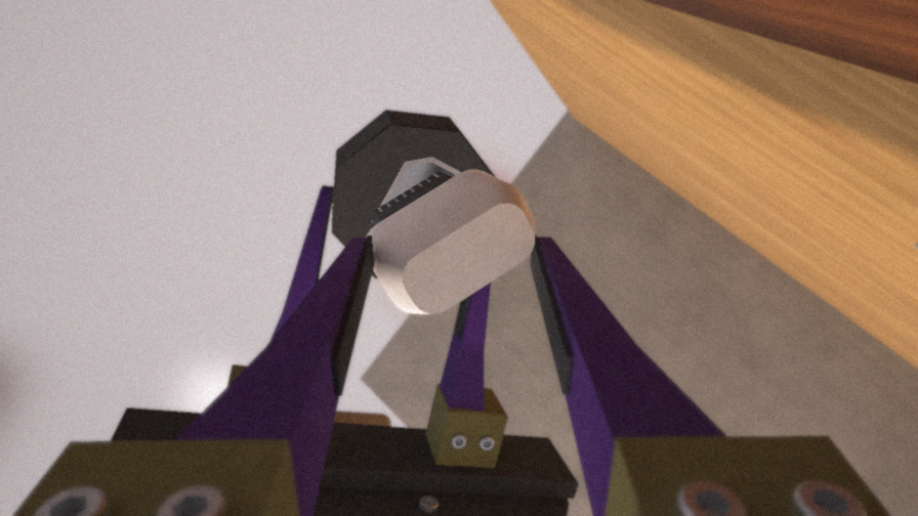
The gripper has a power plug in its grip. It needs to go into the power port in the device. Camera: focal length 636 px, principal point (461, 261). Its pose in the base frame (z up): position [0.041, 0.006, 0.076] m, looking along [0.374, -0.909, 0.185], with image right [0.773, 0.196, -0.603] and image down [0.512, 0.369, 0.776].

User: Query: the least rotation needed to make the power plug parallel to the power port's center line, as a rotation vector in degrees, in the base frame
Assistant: [10, 0, 1]

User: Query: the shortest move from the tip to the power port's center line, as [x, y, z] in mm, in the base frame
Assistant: [4.3, -0.2, 3.9]

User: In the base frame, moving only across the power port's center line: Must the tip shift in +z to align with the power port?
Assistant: yes

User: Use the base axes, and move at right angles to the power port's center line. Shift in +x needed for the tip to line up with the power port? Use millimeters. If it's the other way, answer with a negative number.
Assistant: +4.3

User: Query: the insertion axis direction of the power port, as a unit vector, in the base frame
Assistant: [0.00, -1.00, -0.04]

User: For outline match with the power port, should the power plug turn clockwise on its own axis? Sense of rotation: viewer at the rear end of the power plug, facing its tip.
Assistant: no

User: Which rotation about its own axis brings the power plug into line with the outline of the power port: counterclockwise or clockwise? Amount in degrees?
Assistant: counterclockwise, 32.4°

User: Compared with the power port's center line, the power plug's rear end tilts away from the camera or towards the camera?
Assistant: towards

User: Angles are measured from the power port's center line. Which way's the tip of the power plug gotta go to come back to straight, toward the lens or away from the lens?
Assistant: Toward

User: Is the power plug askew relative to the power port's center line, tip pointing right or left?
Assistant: left

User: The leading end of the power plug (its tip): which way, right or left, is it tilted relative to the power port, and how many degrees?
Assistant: Left, 8.6°

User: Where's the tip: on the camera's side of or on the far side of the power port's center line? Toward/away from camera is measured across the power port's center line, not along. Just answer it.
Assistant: camera's side
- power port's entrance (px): (412, 204)
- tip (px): (418, 211)
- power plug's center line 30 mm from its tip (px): (462, 252)
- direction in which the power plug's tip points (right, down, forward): [-0.29, -0.28, 0.92]
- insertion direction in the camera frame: [-0.17, -0.40, 0.90]
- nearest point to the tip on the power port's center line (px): (423, 238)
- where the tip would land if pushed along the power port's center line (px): (407, 180)
